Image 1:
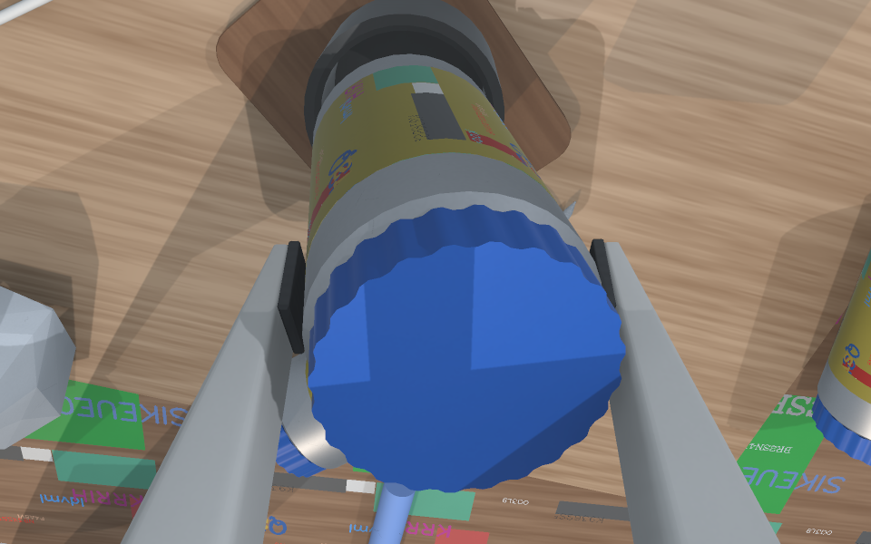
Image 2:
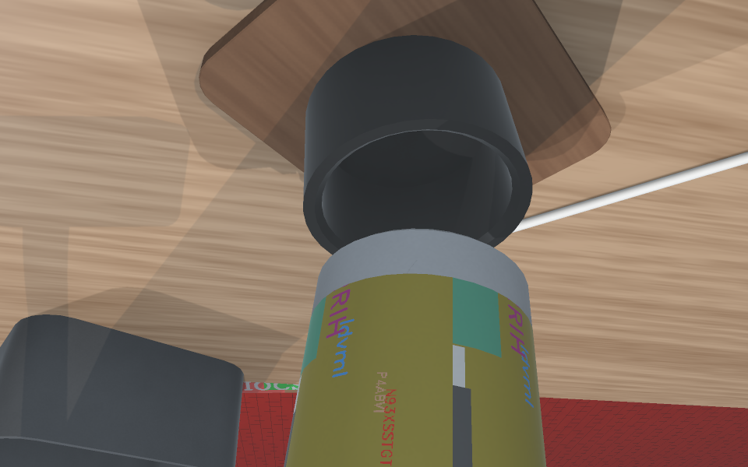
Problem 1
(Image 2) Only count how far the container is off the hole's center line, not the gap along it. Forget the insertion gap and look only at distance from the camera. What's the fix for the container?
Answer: Move it toward the camera.

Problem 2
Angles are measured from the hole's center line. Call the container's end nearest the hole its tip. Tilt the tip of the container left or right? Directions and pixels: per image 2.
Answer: Left

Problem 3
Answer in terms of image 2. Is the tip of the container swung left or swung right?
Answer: It's swung right.

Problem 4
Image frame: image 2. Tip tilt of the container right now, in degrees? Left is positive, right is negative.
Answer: -8.2°

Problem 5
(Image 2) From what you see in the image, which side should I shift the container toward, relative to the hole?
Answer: The right

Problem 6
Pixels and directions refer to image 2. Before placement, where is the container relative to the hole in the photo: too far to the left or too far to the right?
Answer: It's too far to the left.

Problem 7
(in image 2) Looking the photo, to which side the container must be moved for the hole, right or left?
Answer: Right
